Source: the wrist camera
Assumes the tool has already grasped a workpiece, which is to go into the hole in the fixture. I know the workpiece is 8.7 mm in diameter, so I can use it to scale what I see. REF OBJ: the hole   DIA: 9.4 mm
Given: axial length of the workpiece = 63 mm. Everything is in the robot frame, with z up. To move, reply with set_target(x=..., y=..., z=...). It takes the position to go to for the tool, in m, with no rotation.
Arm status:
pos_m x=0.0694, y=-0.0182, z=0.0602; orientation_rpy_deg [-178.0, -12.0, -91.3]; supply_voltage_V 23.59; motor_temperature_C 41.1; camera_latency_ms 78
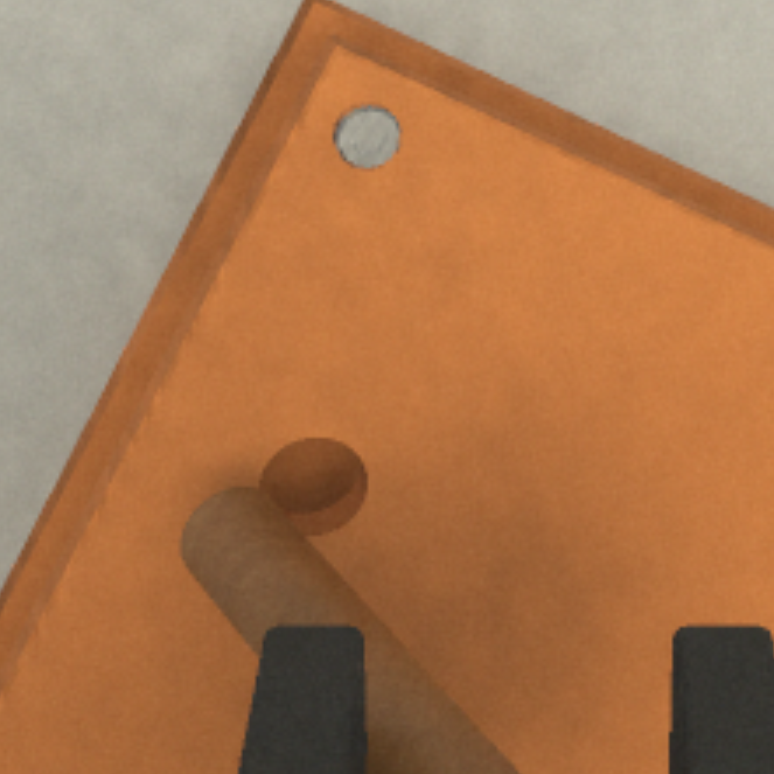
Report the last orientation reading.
[-178.0, -12.0, -91.3]

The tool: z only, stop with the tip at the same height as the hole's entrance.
set_target(x=0.0694, y=-0.0182, z=0.0519)
